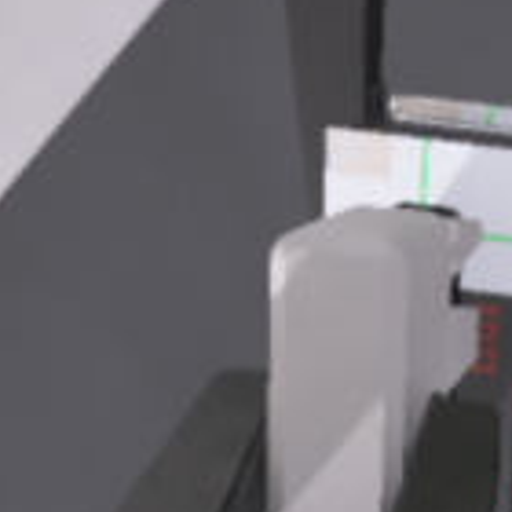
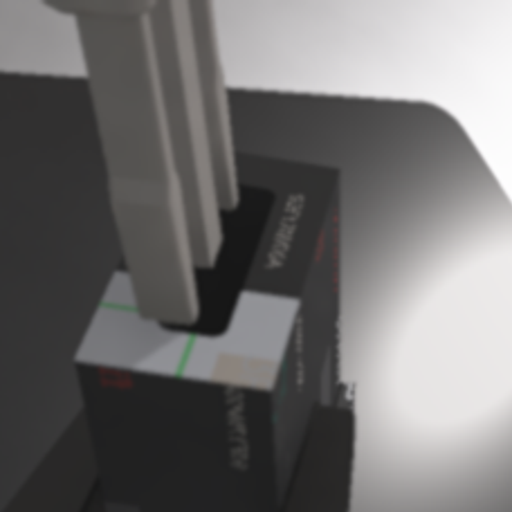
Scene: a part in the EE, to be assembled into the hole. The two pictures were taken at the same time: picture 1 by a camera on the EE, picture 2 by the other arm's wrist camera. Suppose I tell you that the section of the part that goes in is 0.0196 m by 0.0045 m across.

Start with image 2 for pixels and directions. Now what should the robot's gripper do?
Swing the part's back end 2 degrees right, pivoting on its tip. Move the part 2.4 mm right. Then push it straight in.
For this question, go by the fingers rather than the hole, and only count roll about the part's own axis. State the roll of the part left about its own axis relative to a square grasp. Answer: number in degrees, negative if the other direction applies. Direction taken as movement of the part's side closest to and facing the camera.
-3
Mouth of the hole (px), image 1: (420, 337)
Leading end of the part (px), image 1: (449, 330)
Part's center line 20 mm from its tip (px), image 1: (409, 368)
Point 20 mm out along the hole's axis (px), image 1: (363, 374)
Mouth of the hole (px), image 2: (219, 255)
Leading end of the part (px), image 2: (190, 254)
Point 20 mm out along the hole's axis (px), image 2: (201, 45)
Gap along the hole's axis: 0.3 mm
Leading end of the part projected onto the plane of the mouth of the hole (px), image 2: (191, 257)
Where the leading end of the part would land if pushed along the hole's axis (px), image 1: (450, 329)
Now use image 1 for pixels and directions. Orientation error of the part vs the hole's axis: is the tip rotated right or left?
Left
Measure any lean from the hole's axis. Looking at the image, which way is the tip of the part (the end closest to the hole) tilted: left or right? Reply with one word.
left
